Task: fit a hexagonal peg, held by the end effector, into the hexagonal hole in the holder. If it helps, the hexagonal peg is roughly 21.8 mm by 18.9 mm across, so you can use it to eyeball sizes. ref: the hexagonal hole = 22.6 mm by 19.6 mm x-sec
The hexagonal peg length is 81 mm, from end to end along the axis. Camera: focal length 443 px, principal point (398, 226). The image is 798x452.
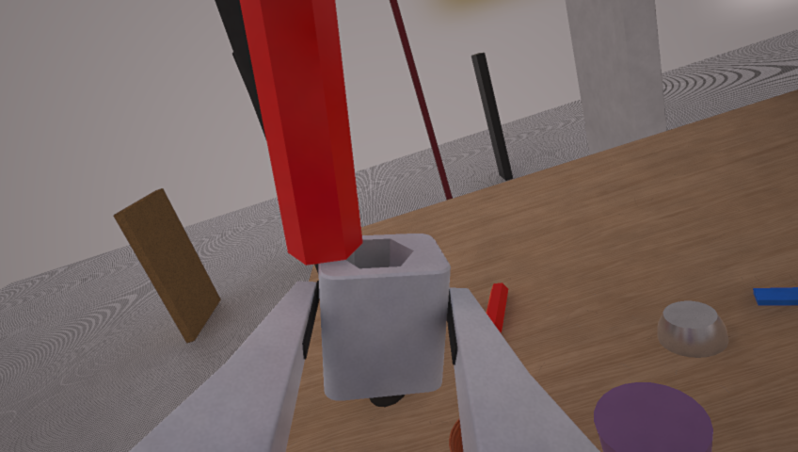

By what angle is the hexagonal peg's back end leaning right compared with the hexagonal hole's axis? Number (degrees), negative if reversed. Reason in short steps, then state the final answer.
Tip at (325, 247)
50 mm back along its center line: (298, 65)
If it were straight, that would be at (318, 65)
The difference has a component of 19.8 px left
At about 4.09 px/mm, that's 19.8 / 4.09 = 4.8 mm
Its back end leans asin(4.8 / 50) = 6° that way, so its tip points right
Answer: -6

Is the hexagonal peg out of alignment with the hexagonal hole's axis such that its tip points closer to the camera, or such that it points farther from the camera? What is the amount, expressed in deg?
1° farther

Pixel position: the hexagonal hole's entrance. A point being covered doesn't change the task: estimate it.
(376, 252)

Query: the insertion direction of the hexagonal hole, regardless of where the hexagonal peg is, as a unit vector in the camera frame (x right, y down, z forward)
[-0.02, 0.93, 0.37]

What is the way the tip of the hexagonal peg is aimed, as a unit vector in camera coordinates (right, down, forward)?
[0.07, 0.91, 0.40]

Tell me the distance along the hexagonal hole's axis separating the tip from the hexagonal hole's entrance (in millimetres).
1.2

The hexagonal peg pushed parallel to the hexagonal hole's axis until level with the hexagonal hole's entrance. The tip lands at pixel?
(325, 251)
